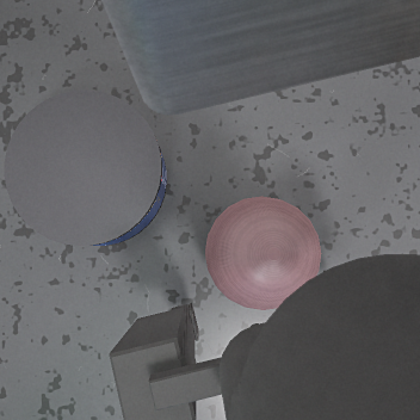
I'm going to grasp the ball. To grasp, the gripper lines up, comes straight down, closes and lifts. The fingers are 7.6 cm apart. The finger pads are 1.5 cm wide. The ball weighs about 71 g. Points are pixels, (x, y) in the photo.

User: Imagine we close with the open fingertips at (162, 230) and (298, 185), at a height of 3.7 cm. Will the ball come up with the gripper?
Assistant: No
